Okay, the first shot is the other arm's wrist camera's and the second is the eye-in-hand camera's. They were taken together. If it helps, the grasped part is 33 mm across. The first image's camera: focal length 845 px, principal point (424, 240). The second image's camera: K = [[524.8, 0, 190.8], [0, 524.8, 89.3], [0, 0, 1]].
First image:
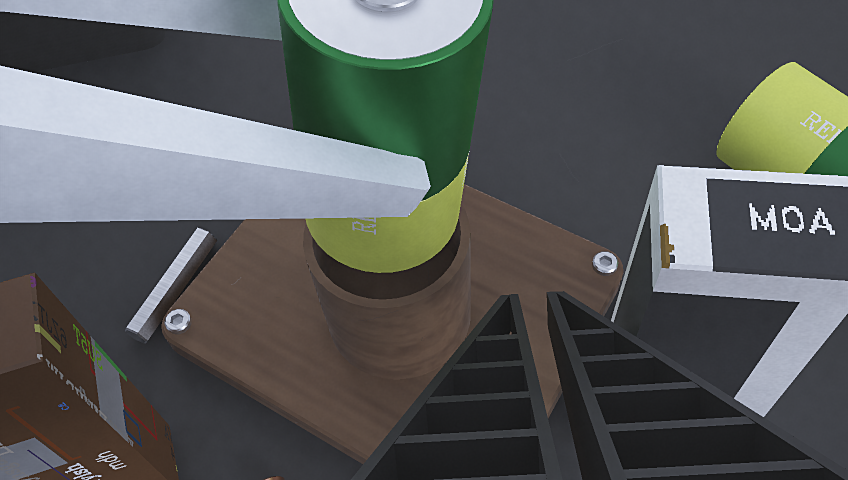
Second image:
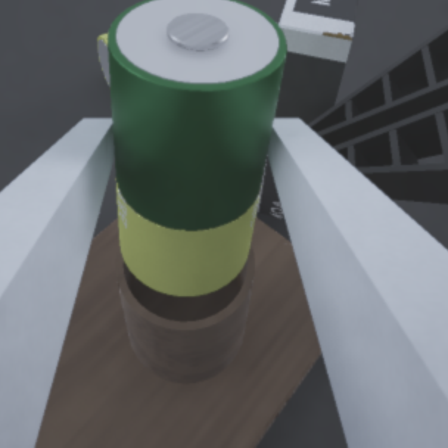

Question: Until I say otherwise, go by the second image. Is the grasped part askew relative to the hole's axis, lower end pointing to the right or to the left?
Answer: left
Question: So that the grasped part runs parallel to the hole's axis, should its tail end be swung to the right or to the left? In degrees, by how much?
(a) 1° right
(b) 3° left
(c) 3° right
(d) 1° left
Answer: b
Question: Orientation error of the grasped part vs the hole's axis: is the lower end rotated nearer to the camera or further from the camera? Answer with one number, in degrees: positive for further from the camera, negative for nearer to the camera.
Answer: -5
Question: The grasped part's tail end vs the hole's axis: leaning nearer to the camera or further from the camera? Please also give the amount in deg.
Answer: further, 5°
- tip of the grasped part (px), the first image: (382, 205)
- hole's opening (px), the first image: (386, 233)
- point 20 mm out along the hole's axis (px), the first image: (377, 180)
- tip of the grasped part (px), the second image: (185, 237)
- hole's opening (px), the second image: (185, 259)
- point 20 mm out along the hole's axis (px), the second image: (184, 218)
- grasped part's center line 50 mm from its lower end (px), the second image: (194, 81)
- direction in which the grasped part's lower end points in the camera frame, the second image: [-0.05, 0.79, 0.62]
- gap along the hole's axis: 11.0 mm
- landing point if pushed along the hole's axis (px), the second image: (185, 259)
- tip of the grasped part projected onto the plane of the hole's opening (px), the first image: (386, 233)
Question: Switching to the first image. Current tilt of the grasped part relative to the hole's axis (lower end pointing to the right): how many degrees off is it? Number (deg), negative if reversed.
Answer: -6
